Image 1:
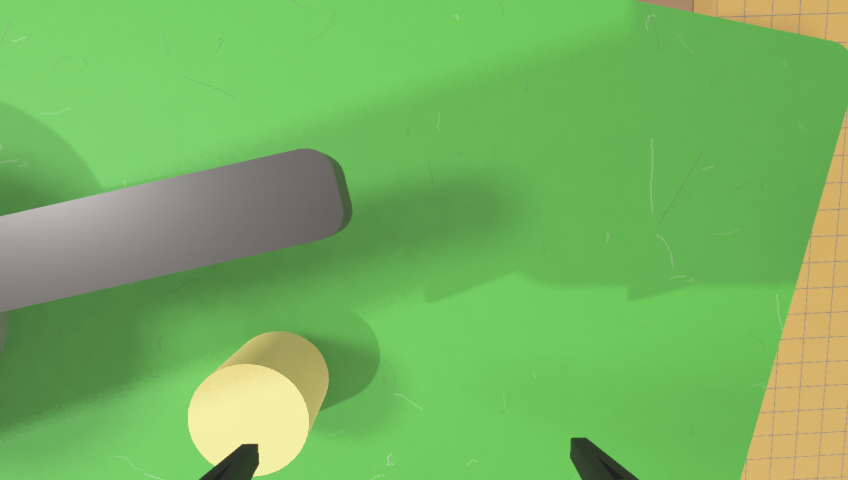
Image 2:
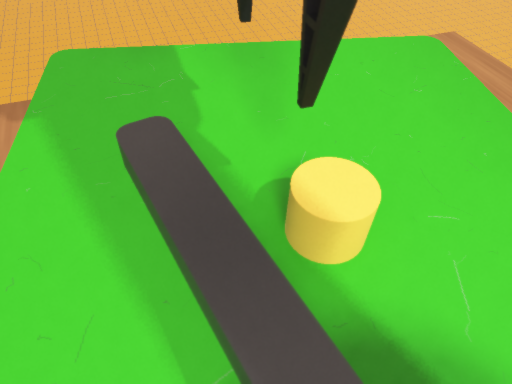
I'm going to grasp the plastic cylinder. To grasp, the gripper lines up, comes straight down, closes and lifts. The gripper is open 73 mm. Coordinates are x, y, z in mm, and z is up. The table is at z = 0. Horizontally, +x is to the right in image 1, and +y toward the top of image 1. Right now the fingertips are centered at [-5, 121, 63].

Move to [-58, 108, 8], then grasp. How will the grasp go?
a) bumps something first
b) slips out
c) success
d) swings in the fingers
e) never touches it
c

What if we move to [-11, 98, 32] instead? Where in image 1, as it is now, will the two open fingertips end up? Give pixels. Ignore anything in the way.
[284, 455] and [512, 450]

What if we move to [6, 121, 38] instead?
[333, 396] and [576, 393]

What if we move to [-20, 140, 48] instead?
[222, 348] and [498, 345]

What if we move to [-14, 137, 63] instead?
[216, 386] and [535, 381]

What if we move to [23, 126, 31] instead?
[390, 370] and [620, 367]

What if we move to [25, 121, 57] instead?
[392, 435] and [680, 430]

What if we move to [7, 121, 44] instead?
[331, 407] and [587, 403]
